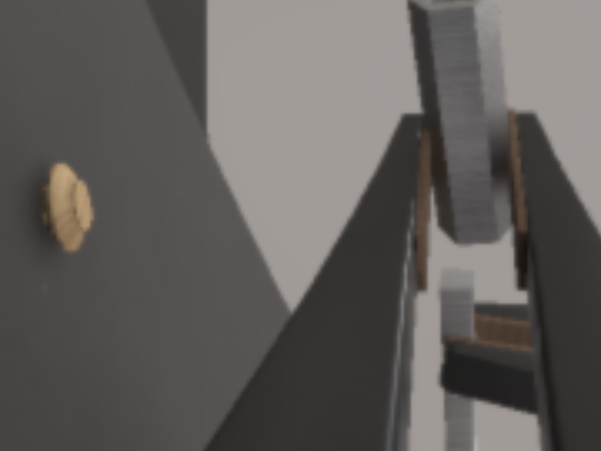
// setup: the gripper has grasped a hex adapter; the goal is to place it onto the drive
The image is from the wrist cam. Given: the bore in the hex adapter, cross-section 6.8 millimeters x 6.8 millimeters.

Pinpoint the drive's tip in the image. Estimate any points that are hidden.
x=456, y=279
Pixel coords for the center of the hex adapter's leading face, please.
x=477, y=224
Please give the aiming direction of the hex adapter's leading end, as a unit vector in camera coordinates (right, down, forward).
[0.08, 0.88, 0.46]
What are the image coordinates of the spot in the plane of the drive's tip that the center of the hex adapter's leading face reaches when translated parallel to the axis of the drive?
x=478, y=295
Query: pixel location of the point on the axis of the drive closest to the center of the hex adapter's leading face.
x=455, y=208
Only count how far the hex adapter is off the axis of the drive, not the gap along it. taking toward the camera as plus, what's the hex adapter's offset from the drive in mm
+5.3 mm
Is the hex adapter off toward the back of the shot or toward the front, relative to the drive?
Toward the front
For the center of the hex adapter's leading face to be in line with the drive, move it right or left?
left
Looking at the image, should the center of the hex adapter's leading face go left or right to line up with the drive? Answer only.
left
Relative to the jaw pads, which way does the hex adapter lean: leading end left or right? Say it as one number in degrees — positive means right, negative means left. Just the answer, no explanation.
5
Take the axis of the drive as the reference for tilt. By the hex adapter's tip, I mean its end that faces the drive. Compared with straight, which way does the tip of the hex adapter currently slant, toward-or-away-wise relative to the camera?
Away from the camera
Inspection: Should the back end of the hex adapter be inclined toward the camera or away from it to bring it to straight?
The back end should be inclined 3° away from the camera.
